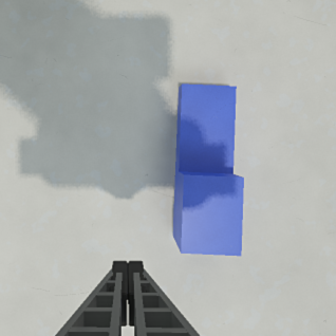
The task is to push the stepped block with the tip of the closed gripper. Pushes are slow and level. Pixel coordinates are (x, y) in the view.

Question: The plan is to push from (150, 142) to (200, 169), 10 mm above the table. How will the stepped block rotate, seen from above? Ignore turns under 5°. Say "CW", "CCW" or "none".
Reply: CW
